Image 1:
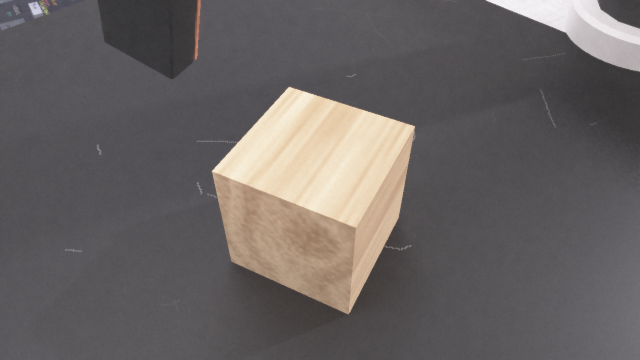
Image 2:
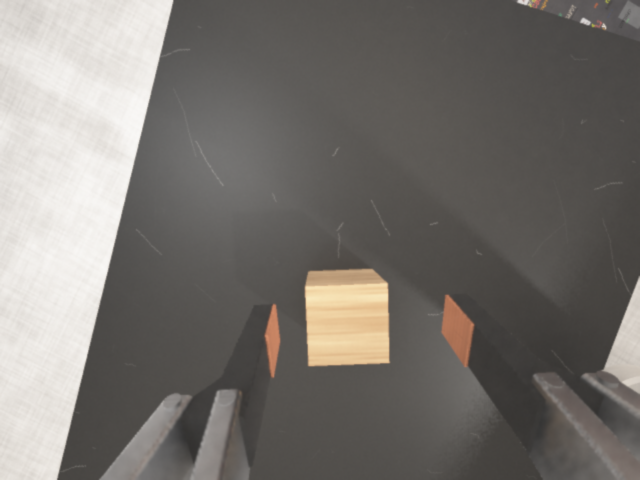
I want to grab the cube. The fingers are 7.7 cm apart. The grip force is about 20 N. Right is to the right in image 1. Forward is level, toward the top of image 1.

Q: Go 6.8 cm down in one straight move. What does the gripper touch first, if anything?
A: Nothing
